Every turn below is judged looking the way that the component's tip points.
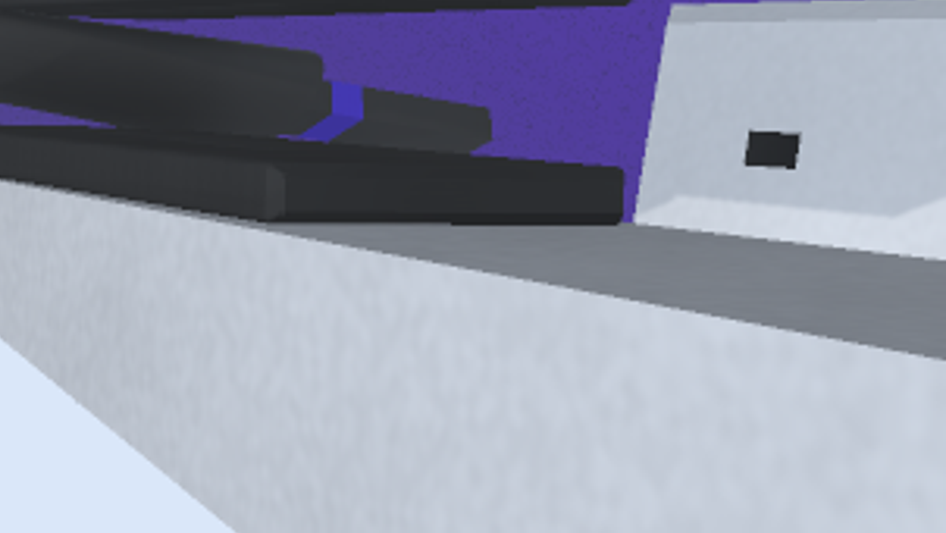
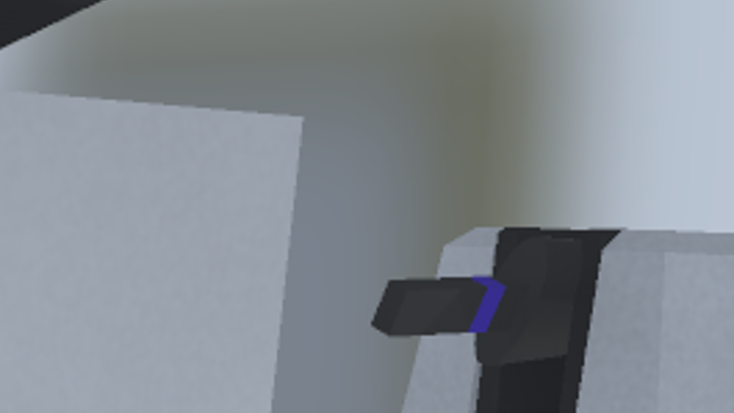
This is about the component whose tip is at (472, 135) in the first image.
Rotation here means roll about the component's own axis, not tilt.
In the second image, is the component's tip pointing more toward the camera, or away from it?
Toward
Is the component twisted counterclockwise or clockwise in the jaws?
Counterclockwise
